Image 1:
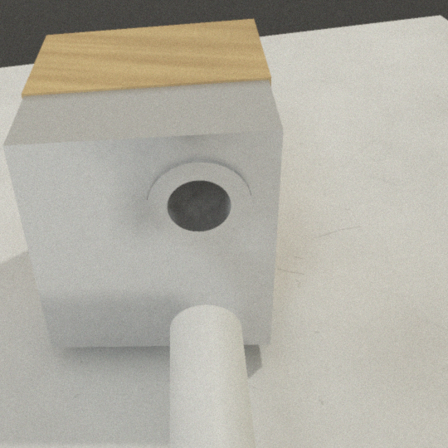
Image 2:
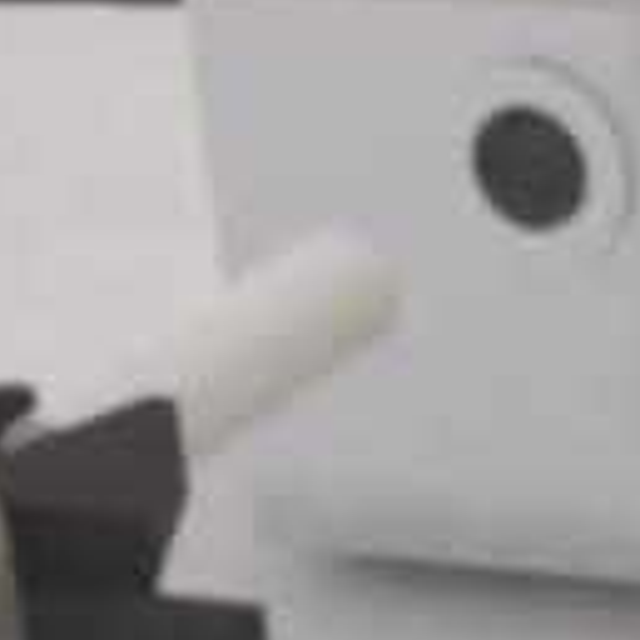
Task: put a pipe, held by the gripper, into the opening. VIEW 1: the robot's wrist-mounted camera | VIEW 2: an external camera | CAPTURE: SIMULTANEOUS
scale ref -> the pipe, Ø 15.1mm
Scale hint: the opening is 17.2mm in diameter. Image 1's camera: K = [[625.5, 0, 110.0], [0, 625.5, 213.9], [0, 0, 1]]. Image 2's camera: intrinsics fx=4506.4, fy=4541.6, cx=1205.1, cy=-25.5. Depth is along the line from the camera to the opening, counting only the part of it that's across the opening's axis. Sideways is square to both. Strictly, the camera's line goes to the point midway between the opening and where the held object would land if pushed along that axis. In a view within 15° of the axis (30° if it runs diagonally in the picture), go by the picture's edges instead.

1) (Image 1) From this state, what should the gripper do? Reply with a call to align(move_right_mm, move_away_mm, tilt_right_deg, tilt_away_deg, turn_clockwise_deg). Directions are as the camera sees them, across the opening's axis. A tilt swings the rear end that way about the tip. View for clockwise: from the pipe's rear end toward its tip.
align(0.1, 0.0, 0, 0, 0)
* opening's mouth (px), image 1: (198, 206)
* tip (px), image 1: (205, 330)
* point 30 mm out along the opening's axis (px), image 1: (203, 282)
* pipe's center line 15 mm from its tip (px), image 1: (209, 387)
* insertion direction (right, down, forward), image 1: [0.08, -0.60, 0.80]
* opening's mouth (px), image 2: (529, 168)
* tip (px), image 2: (342, 290)
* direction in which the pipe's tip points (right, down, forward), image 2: [0.36, -0.29, 0.89]
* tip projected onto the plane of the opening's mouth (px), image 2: (528, 168)
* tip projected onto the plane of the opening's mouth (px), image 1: (198, 206)
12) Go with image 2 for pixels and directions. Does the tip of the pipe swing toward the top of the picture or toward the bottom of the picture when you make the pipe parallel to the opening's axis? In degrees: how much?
0°
